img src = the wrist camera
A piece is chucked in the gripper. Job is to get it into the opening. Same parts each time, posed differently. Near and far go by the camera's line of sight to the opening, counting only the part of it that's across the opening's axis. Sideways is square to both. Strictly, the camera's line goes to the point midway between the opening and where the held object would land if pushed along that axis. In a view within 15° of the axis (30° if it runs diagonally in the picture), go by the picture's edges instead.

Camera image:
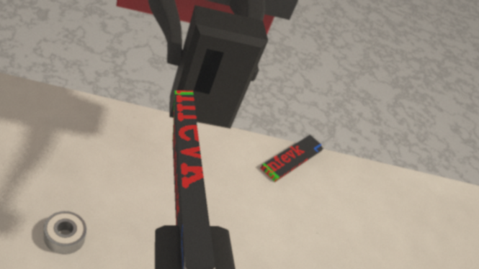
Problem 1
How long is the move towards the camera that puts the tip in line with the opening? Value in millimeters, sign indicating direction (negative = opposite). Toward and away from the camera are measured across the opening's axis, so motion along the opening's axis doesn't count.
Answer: -9

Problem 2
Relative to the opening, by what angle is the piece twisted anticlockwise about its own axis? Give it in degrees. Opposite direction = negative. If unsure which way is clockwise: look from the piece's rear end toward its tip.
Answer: 11
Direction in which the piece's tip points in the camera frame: [-0.01, -0.66, 0.75]

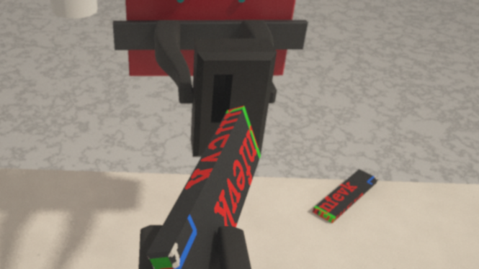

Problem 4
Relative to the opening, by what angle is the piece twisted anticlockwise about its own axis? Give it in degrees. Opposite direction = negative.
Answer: 24
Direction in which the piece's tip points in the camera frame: [0.33, -0.56, 0.76]

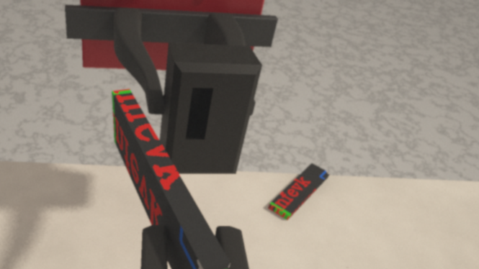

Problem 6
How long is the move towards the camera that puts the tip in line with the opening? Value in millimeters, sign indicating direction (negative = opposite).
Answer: -8

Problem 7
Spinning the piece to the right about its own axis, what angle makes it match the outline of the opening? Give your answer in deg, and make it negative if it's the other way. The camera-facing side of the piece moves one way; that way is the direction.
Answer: 3
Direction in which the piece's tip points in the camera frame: [-0.32, -0.65, 0.69]

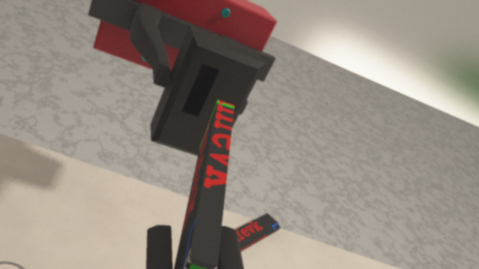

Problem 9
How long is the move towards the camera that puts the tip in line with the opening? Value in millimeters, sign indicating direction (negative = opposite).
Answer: 4

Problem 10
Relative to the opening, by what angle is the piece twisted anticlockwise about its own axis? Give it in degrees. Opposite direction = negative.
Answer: 6
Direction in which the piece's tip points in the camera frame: [0.17, -0.60, 0.78]

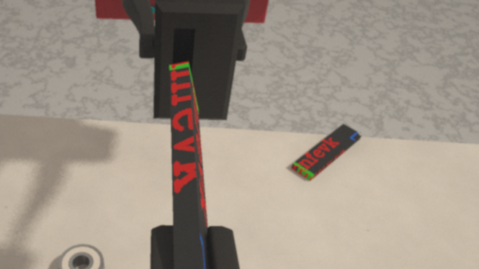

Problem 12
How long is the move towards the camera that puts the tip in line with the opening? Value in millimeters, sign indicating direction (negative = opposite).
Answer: 1

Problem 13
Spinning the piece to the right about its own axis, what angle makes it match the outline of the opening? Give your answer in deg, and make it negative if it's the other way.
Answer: 14
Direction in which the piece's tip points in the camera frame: [-0.01, -0.79, 0.61]

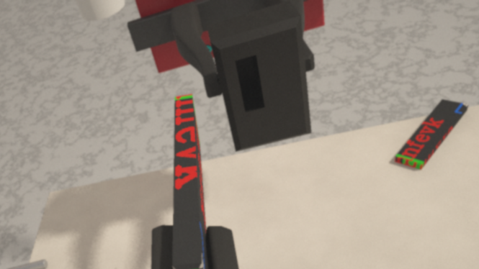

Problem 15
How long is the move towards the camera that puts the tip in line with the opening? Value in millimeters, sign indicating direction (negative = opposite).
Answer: 2

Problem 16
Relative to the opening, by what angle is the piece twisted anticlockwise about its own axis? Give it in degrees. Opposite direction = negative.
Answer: -6
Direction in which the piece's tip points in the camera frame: [0.02, -0.64, 0.77]

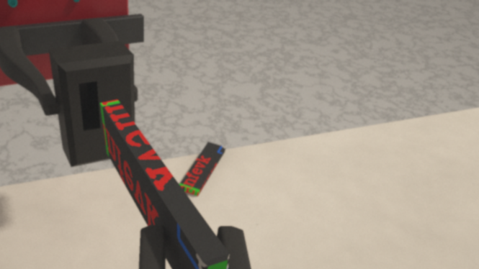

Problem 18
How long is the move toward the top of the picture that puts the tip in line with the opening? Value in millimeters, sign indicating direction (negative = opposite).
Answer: -6

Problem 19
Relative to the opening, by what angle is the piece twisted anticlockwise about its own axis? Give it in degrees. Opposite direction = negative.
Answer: 3
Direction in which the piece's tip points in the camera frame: [-0.37, -0.58, 0.72]
